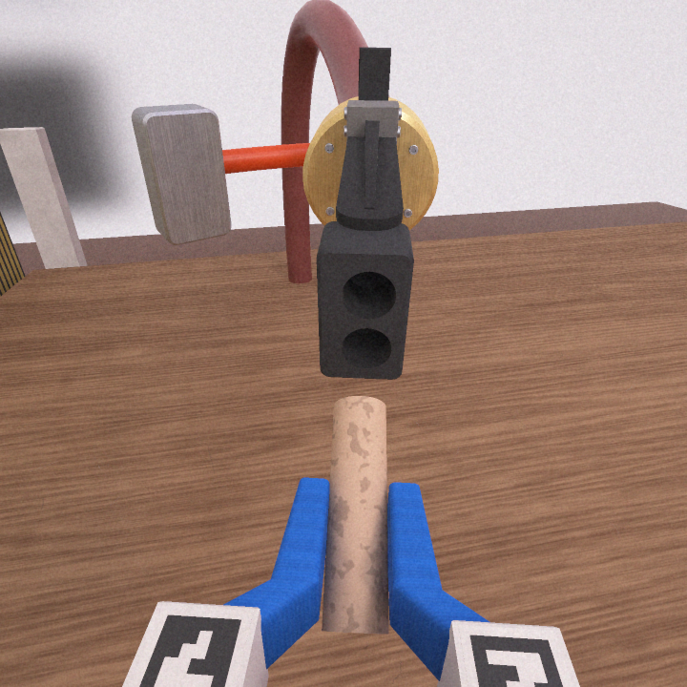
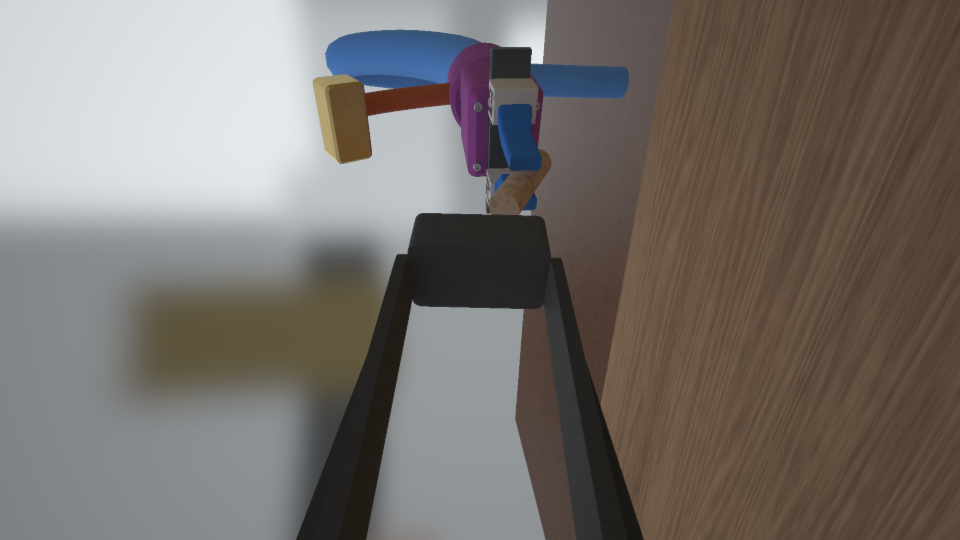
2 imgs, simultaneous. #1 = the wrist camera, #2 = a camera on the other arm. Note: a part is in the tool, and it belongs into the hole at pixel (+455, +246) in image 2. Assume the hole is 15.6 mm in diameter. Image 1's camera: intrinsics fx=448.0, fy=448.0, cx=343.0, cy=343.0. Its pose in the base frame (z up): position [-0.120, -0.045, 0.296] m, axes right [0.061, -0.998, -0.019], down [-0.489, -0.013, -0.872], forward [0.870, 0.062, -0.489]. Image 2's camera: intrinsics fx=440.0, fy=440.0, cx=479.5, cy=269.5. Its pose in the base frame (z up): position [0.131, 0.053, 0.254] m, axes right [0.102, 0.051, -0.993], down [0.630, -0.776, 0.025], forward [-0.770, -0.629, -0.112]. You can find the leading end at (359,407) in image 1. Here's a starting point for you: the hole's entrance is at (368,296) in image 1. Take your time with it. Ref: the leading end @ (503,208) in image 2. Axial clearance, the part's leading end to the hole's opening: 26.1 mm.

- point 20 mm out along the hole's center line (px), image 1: (367,336)
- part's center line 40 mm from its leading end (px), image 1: (356,577)
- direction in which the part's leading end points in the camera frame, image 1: [0.04, -0.85, 0.53]
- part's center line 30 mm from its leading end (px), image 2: (525,178)
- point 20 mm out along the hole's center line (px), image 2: (458,217)
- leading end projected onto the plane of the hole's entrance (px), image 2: (505,244)
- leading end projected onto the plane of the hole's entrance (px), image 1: (362,348)

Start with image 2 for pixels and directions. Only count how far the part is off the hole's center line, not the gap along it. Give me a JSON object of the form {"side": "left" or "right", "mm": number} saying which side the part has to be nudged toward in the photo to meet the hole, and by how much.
{"side": "left", "mm": 18.6}

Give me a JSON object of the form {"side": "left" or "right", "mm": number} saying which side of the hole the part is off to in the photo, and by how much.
{"side": "right", "mm": 18.6}

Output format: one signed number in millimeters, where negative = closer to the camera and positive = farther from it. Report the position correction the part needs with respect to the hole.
1.3

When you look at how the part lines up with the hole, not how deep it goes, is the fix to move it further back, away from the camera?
Yes

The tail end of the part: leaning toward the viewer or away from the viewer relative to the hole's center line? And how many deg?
away, 1.1 degrees

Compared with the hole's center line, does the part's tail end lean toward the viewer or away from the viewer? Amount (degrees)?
away, 1.1 degrees
